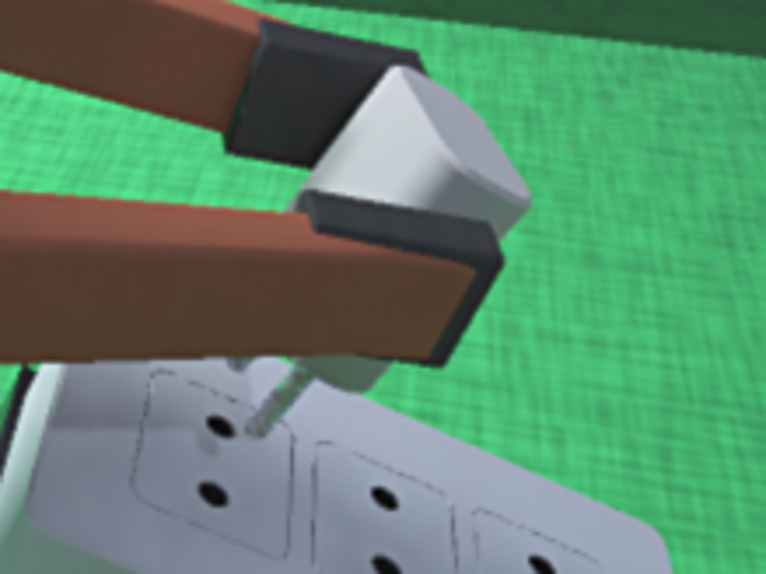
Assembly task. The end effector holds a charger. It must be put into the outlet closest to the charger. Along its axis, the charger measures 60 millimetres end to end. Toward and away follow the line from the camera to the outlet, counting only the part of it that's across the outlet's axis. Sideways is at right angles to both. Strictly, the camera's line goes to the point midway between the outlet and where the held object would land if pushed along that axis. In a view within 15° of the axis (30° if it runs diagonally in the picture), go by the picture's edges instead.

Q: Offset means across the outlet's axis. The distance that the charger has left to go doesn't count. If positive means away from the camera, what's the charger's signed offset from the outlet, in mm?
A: +3.1 mm
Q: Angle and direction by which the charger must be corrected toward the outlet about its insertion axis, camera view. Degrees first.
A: 13° clockwise
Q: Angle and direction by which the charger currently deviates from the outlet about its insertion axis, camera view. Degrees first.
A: 13° counterclockwise
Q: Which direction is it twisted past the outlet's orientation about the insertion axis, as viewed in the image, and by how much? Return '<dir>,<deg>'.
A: counterclockwise,13
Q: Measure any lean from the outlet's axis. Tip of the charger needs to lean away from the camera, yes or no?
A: Yes
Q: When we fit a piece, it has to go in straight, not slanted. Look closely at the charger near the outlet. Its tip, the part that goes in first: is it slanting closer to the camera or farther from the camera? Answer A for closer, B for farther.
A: A
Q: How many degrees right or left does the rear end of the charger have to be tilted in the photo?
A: 5° left.
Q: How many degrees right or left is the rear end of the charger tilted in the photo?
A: 5° right.
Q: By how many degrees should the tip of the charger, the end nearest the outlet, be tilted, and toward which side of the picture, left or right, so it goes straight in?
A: 5° to the right
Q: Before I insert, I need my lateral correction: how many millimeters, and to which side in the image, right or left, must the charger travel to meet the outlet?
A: 2.3 mm, right
